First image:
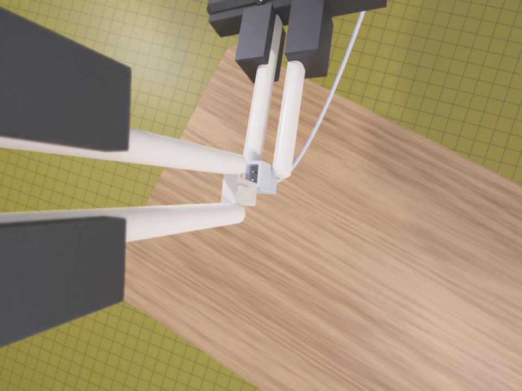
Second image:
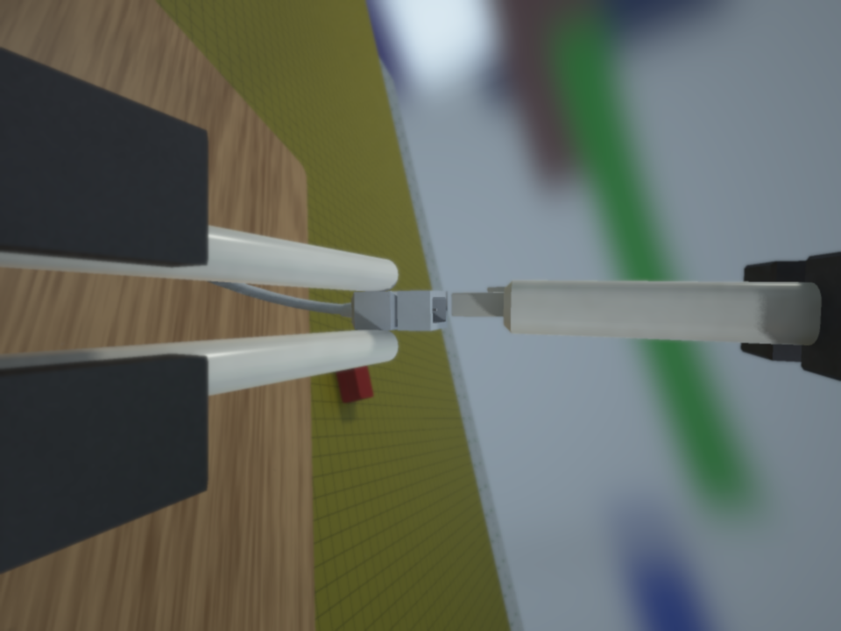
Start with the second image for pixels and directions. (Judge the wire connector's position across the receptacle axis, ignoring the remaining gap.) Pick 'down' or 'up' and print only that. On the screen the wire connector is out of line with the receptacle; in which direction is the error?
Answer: up
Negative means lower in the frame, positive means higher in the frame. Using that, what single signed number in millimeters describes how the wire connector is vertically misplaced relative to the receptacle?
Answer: +2 mm
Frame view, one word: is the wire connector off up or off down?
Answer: up
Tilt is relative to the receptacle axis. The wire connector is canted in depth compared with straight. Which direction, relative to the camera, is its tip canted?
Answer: Away from the camera
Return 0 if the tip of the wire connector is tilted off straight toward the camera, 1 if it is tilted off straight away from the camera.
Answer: 1
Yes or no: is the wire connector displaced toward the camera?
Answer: No
